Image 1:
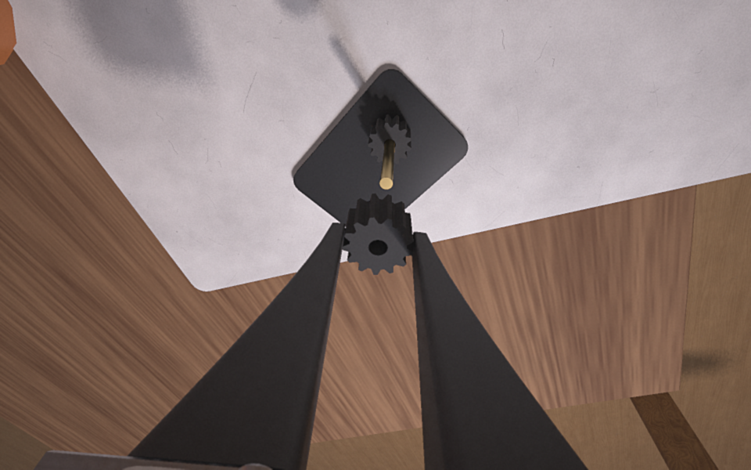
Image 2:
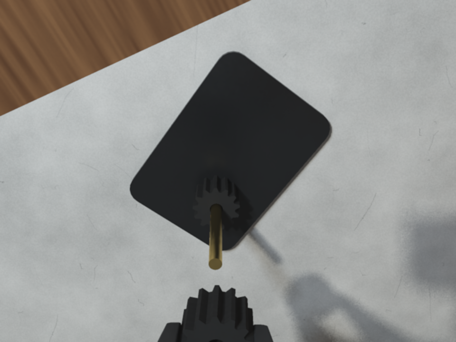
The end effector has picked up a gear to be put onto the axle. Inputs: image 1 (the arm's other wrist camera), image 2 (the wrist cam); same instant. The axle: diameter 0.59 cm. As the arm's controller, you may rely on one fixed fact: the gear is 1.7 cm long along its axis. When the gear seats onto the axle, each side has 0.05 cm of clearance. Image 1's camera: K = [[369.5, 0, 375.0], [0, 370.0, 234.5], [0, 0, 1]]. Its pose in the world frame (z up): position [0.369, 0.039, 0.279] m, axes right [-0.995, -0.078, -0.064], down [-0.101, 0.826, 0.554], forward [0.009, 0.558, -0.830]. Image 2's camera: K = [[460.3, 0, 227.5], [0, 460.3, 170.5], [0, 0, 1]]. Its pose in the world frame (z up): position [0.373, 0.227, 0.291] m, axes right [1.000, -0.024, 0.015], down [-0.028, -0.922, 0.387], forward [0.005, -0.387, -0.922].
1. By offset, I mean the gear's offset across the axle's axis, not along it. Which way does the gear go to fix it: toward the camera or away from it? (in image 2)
Away from the camera, 0.8 mm.
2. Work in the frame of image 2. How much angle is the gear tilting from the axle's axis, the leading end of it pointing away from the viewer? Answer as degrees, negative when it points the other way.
1
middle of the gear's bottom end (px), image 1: (379, 221)
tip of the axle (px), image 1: (386, 183)
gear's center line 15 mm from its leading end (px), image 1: (378, 244)
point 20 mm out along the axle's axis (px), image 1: (384, 204)
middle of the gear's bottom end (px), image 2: (218, 313)
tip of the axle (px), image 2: (215, 264)
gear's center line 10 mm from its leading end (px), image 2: (217, 333)
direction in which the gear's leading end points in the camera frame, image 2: [0.02, -0.37, 0.93]
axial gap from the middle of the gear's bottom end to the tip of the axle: 32.5 mm
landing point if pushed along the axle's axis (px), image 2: (218, 262)
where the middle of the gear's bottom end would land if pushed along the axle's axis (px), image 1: (383, 184)
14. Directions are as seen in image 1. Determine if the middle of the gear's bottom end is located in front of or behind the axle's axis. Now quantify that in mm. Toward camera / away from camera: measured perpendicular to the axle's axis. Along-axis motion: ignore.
behind, 0.7 mm
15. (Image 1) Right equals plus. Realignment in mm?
1.4 mm
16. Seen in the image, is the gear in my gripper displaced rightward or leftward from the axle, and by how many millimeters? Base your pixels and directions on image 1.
Leftward, 1.4 mm
